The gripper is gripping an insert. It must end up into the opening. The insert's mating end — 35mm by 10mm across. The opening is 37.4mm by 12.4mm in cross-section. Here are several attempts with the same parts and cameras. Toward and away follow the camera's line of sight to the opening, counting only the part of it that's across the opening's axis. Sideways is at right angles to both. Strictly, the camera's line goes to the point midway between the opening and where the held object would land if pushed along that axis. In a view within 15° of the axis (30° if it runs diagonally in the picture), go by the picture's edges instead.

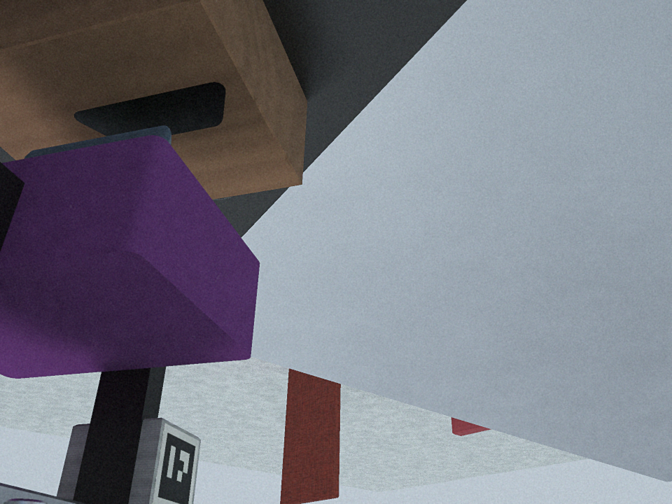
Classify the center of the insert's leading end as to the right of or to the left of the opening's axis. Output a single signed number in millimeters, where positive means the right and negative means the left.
-7.8

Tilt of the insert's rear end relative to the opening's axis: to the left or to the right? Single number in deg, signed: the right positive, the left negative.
0

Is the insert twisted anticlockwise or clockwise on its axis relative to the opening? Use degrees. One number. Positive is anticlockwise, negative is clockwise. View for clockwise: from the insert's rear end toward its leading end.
-1

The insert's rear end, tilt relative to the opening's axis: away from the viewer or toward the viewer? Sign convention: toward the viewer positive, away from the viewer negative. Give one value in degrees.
0

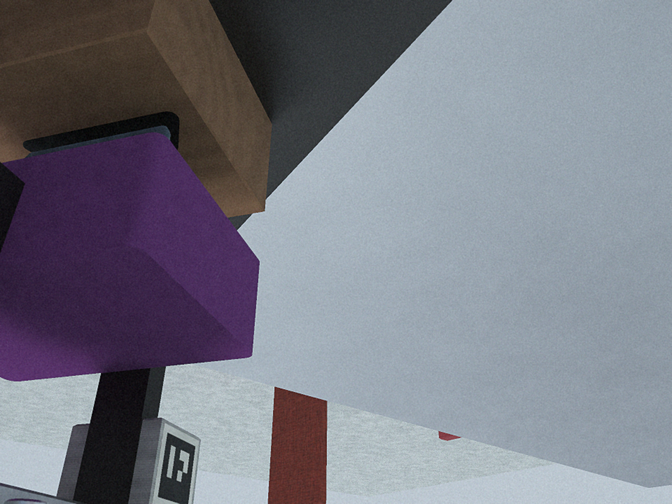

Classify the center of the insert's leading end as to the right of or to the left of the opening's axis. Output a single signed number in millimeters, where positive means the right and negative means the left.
-0.1

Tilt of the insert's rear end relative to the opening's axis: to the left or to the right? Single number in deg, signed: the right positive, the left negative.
0

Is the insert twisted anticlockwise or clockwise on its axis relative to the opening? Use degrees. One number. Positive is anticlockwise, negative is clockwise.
0

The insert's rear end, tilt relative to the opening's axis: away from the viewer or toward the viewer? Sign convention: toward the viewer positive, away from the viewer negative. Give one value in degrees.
0

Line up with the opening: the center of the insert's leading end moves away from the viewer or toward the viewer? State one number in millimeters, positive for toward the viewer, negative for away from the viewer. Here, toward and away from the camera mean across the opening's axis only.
0.0

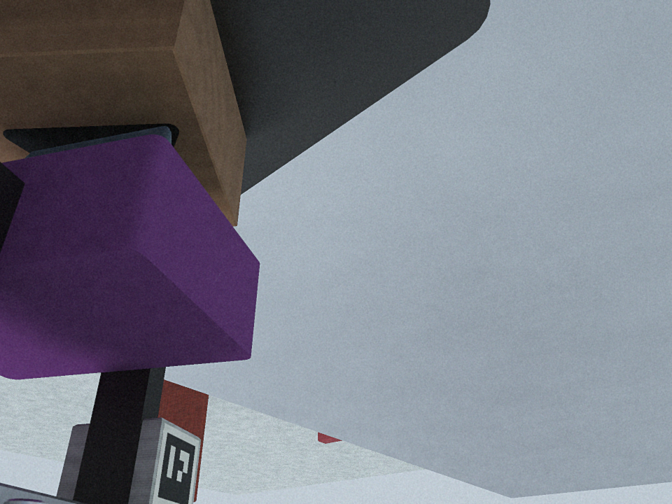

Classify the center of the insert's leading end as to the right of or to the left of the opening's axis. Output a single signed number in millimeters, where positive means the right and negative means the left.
2.3

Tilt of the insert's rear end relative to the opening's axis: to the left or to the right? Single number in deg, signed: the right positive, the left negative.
-1

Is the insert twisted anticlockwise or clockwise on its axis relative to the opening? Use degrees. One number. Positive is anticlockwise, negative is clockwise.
12

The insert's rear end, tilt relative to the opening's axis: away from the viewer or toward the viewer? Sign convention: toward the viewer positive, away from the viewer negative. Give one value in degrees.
-1

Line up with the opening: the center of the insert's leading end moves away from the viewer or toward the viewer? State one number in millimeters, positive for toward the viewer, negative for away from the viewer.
0.3

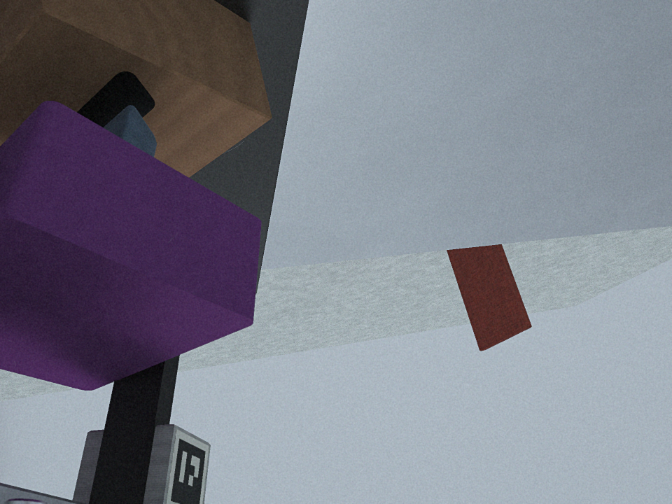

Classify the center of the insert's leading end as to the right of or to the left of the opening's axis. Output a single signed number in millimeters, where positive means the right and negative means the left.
1.1

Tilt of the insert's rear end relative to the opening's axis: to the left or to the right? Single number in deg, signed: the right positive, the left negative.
-16

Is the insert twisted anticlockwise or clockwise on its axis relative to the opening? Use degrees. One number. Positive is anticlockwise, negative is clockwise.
2

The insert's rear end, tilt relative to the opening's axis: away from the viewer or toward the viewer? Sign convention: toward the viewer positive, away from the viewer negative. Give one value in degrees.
7

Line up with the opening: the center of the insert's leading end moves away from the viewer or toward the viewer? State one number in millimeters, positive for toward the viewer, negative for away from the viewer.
-1.9

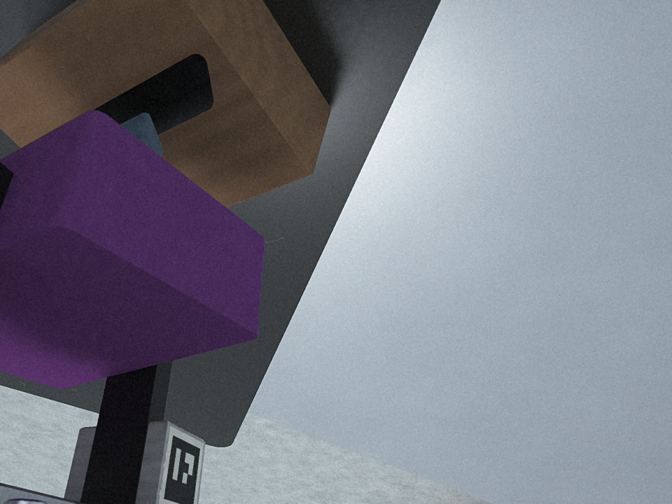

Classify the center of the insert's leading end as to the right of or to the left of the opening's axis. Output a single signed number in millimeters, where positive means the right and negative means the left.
-2.7

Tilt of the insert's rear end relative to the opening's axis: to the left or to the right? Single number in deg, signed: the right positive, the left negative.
15

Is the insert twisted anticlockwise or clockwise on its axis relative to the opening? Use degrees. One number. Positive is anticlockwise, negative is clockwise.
0

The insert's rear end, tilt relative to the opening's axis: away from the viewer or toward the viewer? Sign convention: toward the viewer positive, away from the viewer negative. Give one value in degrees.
-5

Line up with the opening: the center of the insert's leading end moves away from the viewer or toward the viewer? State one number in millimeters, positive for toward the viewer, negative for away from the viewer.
4.8

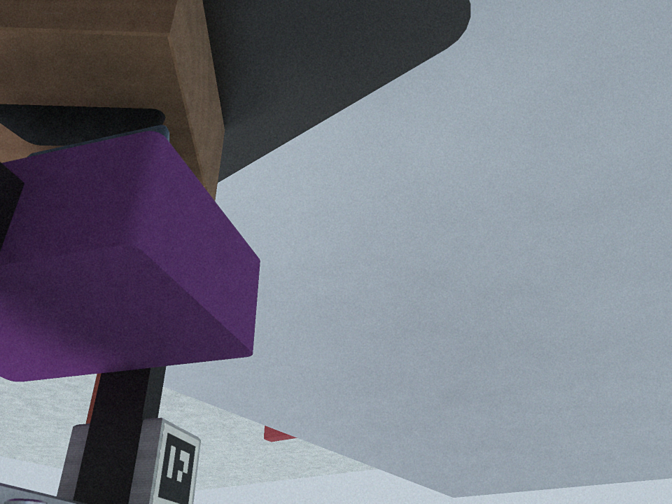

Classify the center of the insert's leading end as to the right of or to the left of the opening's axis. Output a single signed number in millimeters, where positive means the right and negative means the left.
6.4

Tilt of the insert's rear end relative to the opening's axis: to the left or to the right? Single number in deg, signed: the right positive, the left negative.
0

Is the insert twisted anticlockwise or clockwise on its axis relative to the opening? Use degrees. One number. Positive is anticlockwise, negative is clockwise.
18

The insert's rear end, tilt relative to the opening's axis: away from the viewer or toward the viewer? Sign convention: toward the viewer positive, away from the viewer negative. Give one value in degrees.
0

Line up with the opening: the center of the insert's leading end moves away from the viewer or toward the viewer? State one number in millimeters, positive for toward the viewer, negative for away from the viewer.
0.7

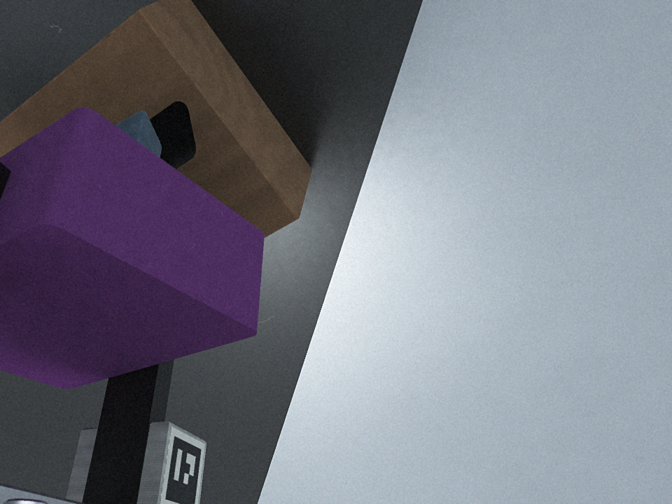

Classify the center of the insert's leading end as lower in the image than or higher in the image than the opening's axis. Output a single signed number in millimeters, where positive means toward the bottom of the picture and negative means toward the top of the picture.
-5.9

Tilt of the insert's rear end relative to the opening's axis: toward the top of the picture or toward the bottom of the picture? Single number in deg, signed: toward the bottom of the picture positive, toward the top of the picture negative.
23

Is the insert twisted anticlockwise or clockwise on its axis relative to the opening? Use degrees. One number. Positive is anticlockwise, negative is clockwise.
-1

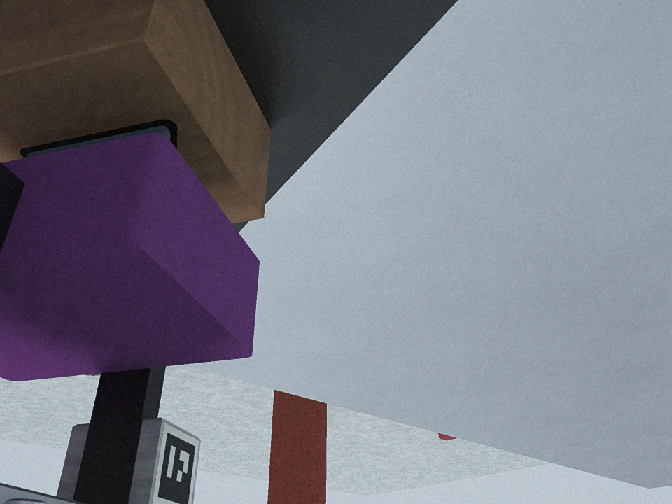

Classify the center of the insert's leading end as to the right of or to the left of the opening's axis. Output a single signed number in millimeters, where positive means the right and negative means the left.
0.0

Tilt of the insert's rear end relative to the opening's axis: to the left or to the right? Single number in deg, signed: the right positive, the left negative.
0

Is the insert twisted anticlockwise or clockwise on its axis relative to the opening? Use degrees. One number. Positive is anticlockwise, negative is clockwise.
0

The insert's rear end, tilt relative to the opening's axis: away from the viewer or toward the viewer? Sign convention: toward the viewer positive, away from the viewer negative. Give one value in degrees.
0

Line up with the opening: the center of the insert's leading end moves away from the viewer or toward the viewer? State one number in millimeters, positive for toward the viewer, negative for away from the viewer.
0.0
